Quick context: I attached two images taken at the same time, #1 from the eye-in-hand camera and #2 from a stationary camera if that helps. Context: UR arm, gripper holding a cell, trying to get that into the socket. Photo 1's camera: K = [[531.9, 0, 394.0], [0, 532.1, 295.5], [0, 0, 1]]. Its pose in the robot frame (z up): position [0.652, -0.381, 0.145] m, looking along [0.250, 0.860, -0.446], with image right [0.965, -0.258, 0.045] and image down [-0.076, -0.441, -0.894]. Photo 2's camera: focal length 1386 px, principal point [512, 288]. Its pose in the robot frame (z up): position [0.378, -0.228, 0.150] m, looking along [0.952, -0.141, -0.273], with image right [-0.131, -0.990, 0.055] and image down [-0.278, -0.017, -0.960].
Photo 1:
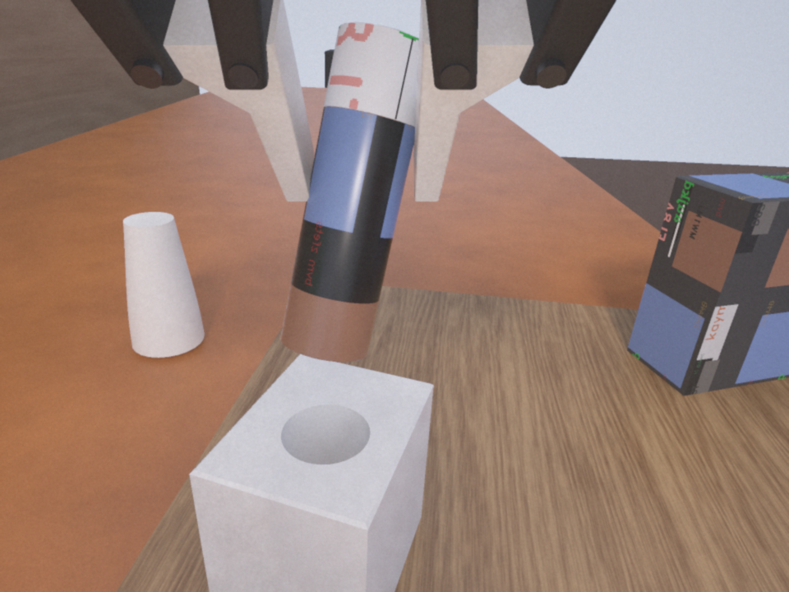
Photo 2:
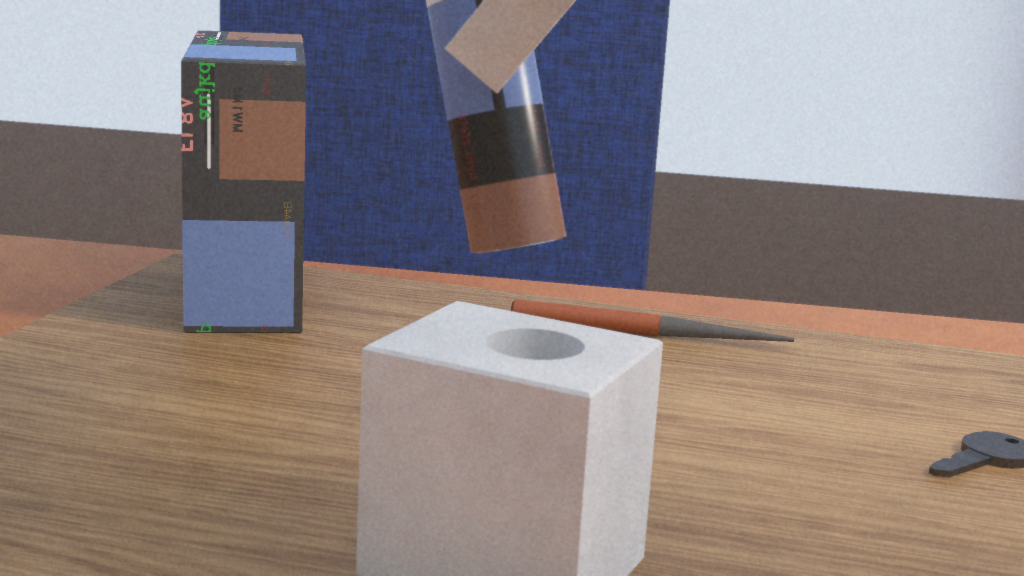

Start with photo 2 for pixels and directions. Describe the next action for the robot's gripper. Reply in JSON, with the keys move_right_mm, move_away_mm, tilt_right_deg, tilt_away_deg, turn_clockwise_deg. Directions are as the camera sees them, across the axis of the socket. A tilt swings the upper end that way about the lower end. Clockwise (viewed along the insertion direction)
{"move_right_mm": 4.9, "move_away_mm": 0.2, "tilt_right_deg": 13, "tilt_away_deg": -12, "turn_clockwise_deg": 0}
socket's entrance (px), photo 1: [326, 432]
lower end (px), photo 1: [324, 346]
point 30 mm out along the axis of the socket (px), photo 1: [324, 328]
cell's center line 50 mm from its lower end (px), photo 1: [367, 134]
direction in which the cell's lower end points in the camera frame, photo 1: [-0.22, 0.96, 0.20]
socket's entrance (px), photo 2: [535, 343]
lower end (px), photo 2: [518, 245]
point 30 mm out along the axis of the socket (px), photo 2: [543, 211]
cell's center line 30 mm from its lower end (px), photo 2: [494, 108]
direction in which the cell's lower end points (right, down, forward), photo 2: [0.17, 0.98, 0.07]
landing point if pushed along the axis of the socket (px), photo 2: [513, 342]
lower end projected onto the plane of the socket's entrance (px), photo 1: [325, 419]
